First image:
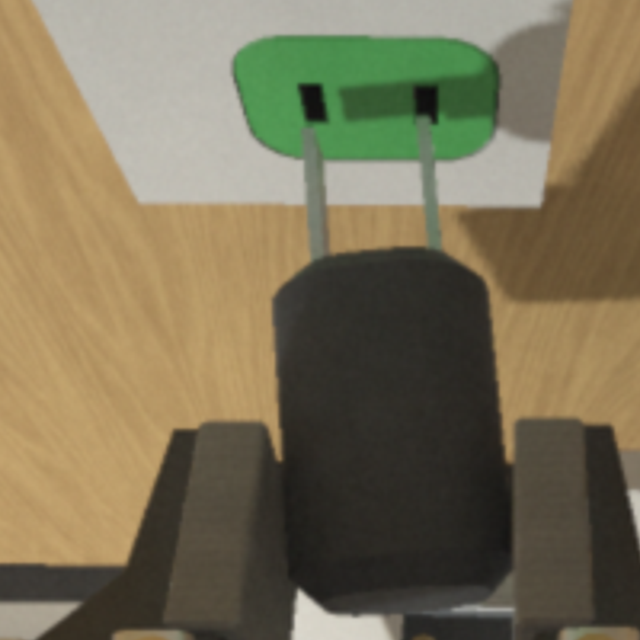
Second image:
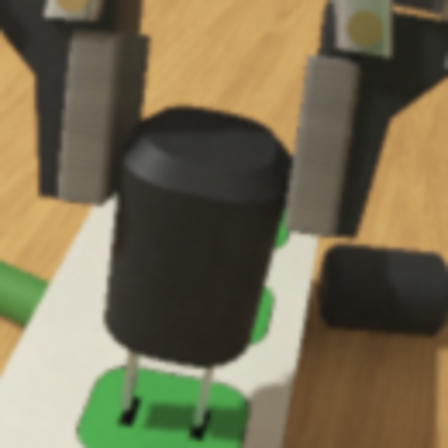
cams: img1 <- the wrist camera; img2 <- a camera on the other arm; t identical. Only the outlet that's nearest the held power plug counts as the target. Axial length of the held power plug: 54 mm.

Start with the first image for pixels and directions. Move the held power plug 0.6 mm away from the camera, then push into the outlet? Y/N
No. That move goes the wrong way. Tilt the held power plug's rear end 5 deg left, pivoting on its tip. Roll it 3 deg clockwise, as seen from its rear end. Move the held power plug 0.6 mm toward the camera. Then push it straight in.
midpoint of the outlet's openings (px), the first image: (369, 104)
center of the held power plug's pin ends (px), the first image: (368, 135)
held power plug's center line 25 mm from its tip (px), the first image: (385, 343)
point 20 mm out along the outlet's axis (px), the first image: (367, 268)
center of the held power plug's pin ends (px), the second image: (163, 406)
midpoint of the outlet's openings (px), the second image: (164, 417)
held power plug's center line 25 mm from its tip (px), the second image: (183, 296)
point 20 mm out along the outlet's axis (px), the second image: (169, 332)
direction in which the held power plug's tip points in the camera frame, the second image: [-0.15, 0.70, 0.70]
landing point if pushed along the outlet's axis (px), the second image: (163, 420)
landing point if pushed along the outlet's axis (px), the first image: (368, 107)
